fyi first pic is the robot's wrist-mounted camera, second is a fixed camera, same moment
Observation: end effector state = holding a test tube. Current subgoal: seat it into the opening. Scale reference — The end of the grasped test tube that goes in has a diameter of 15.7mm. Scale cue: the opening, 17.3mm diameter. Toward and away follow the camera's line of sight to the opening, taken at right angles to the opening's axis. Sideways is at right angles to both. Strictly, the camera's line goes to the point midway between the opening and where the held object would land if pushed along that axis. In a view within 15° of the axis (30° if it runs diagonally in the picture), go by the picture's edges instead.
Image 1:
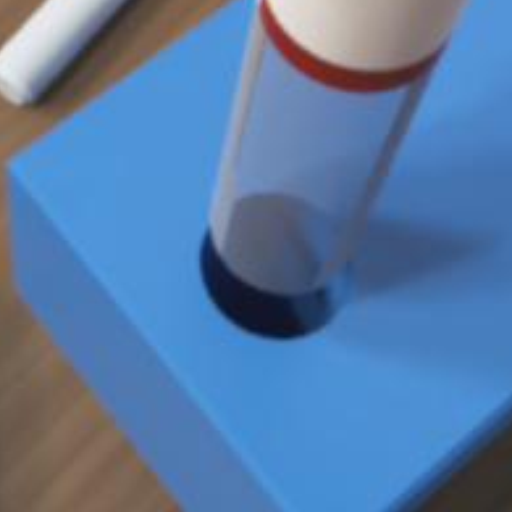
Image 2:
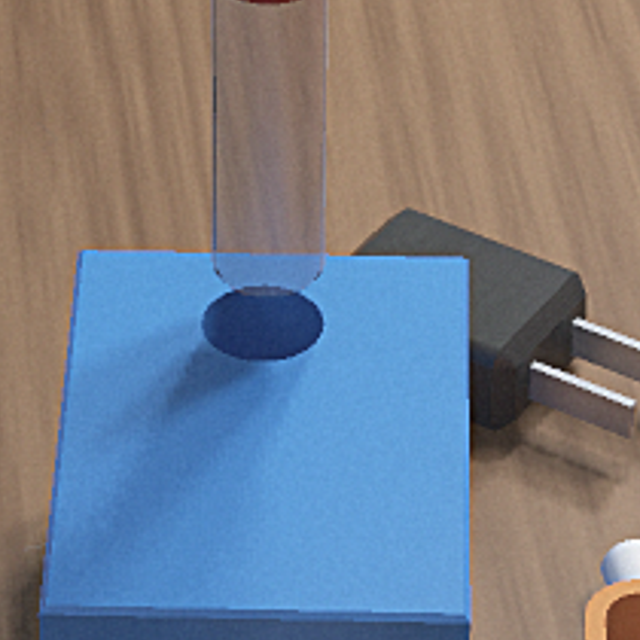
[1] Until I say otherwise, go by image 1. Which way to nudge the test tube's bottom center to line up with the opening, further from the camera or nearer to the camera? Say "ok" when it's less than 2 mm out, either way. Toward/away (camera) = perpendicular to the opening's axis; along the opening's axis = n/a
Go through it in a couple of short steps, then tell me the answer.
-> Image 1: bottom at (281, 226), opening at (275, 264)
Image 2: bottom at (268, 266), opening at (262, 323)
Let g be the gap along the axis, d the offset away from image 1's camera, and s the offset to the right in image 1
s ≈ -0.7 mm
In image 1 it looks 4.0 mm out along the axis: 0.35 g + 0.93 d = 4.0
In image 2 it looks 7.9 mm out along the axis: 0.78 g - 0.55 d - 0.29 s = 7.9
Solving: g = 10.2 mm, d = 0.5 mm
=> ok
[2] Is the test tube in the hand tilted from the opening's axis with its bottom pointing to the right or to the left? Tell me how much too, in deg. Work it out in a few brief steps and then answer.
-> Bottom at (281, 226)
50 mm back along its center line: (355, 3)
If it were straight, that would be at (355, 3)
The difference has a component of 0.0 px to the left
At about 12.61 px/mm, that's 0.0 / 12.61 = 0.0 mm
Its upper end leans asin(0.0 / 50) = 0° that way
=> 0 degrees
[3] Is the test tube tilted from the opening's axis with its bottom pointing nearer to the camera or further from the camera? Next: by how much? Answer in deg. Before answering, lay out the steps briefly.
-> If it were straight, the test tube would be seen about 22° from end-on
It's seen about 22° from end-on
Its upper end leans 22 - 22 = 0°
=> 0 degrees
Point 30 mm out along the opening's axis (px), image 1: (311, 158)
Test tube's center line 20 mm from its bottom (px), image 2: (268, 150)
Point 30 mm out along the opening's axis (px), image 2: (263, 150)
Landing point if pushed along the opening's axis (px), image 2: (268, 323)
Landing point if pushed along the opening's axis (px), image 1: (270, 258)
